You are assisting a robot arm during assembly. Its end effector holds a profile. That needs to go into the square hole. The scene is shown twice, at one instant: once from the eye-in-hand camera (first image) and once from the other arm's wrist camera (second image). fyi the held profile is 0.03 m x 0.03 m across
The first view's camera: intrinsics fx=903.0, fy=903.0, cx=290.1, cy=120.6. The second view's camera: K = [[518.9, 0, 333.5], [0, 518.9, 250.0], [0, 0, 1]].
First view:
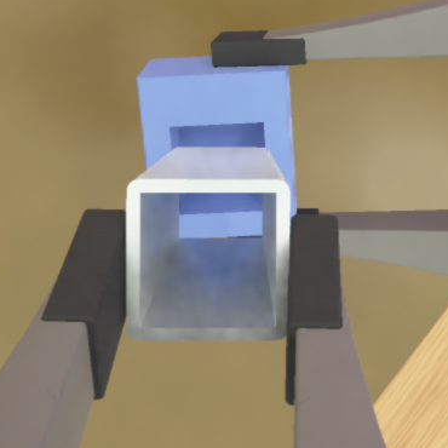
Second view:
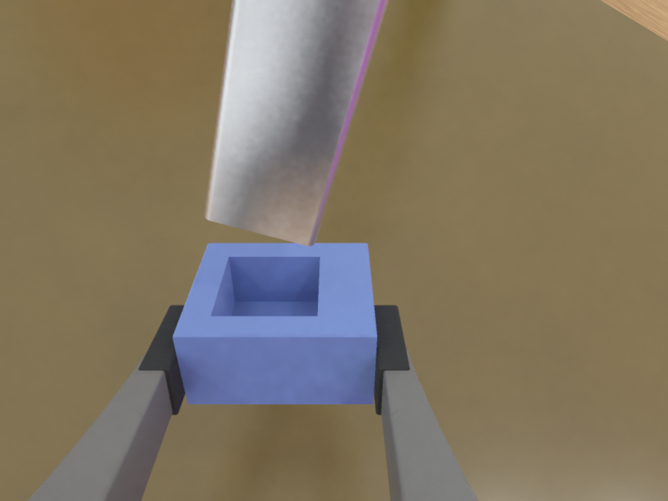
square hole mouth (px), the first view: [220, 169]
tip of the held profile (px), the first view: [220, 196]
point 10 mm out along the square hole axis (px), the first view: [217, 179]
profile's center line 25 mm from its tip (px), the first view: [218, 206]
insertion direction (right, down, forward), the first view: [0.02, -0.29, 0.96]
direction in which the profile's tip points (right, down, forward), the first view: [-0.06, -0.03, 1.00]
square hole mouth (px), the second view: [269, 284]
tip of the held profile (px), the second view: [268, 202]
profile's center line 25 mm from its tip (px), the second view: [286, 123]
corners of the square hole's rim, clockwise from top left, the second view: [228, 256], [320, 256], [317, 316], [210, 316]
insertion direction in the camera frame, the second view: [0.00, 0.84, 0.55]
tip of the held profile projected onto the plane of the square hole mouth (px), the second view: [275, 290]
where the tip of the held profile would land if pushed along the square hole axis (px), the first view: [229, 162]

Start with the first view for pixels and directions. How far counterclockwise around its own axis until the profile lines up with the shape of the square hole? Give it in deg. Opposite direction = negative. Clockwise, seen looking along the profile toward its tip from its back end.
4

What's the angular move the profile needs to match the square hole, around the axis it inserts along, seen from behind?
4 degrees counterclockwise

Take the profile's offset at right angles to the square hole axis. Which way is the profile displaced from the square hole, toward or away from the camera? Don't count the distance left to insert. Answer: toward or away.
toward

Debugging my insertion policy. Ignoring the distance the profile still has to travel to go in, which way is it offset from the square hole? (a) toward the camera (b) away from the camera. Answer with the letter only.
a

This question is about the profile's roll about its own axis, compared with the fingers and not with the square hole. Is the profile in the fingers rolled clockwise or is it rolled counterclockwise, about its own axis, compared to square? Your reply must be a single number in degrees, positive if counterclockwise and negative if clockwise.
1

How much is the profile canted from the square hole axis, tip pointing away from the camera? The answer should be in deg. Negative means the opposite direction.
16

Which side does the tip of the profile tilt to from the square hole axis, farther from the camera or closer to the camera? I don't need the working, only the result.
farther

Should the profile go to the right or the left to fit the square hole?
It should go to the left.

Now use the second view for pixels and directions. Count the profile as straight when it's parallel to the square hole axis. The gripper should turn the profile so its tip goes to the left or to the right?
So the tip goes to the right.
